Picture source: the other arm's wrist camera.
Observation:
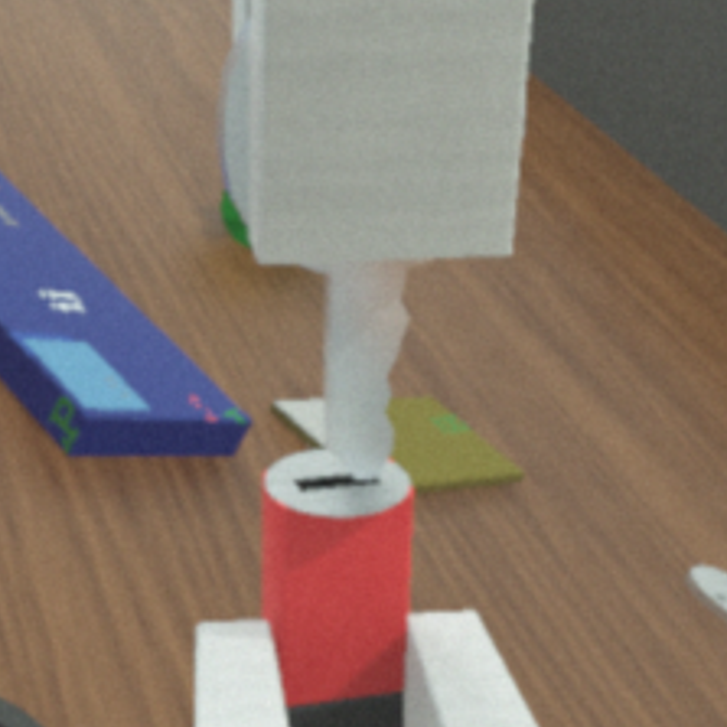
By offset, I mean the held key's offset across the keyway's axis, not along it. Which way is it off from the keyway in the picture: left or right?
Right
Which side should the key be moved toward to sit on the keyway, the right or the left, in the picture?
left
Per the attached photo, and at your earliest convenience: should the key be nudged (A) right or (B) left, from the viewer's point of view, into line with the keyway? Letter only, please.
B
